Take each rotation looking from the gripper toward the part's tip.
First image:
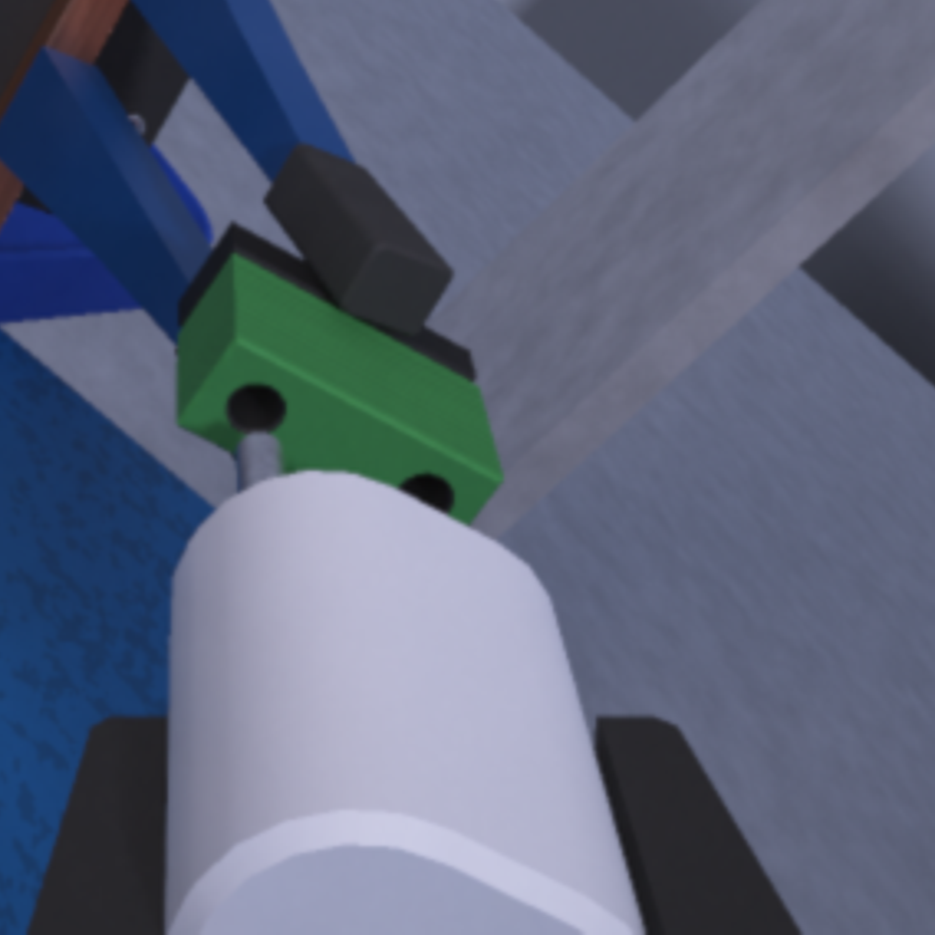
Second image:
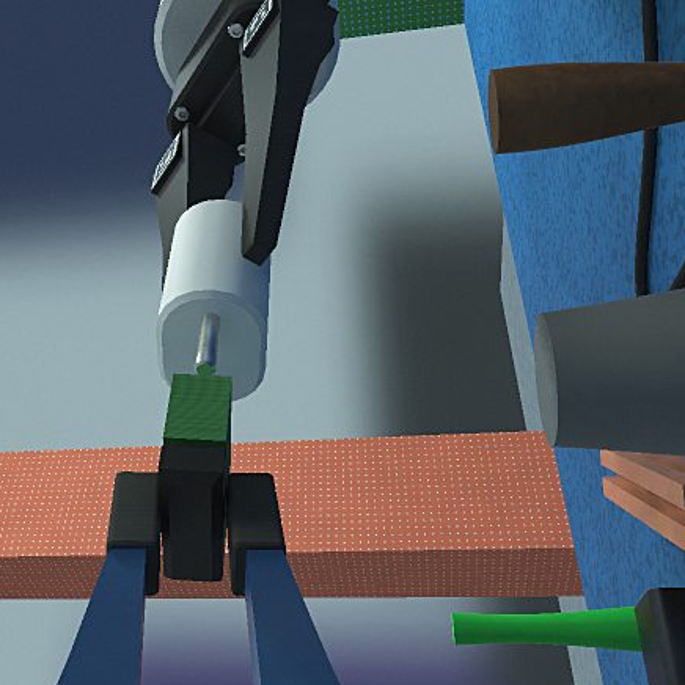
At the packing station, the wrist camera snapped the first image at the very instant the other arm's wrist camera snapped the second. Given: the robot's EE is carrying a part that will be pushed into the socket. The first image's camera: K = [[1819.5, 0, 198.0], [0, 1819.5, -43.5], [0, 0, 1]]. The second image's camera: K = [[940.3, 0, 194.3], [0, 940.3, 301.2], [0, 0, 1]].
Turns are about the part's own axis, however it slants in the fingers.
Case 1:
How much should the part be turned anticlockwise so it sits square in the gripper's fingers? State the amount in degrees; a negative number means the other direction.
31
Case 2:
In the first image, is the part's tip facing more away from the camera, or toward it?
Away
